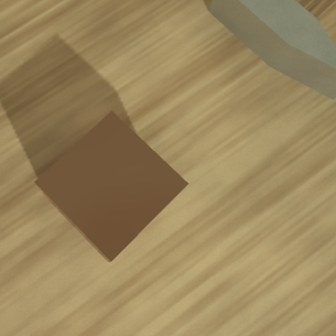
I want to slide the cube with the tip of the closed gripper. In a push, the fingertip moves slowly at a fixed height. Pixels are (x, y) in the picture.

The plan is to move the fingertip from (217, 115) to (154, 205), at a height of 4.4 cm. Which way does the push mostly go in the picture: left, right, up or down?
down

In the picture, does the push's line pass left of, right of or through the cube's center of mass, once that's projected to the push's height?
Right of it

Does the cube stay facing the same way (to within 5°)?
No
